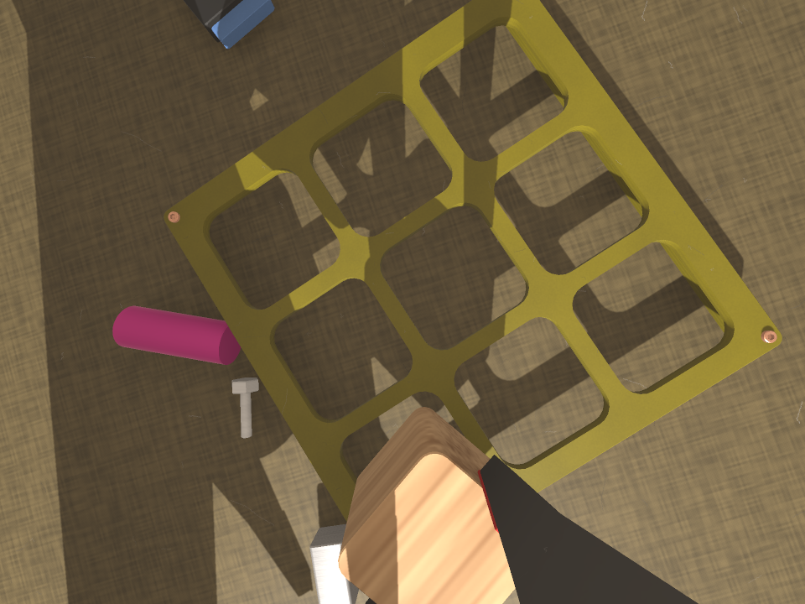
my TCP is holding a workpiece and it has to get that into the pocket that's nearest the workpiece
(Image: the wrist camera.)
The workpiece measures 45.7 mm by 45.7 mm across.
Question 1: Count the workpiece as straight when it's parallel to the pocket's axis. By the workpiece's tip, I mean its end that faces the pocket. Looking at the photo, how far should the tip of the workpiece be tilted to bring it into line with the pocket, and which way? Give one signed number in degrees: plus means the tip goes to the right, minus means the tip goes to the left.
4.9°

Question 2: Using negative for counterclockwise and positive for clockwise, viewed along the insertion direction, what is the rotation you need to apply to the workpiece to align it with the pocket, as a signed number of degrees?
+16.6°

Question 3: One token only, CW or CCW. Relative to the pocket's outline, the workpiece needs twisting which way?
CW

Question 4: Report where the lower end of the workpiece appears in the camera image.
(428, 478)

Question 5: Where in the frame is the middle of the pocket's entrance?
(413, 466)

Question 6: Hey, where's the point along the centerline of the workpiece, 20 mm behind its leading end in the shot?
(432, 505)

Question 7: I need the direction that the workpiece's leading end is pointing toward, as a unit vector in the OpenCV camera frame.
[-0.01, 0.00, 1.00]

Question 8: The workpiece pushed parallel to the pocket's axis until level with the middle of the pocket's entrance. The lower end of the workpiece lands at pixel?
(428, 467)
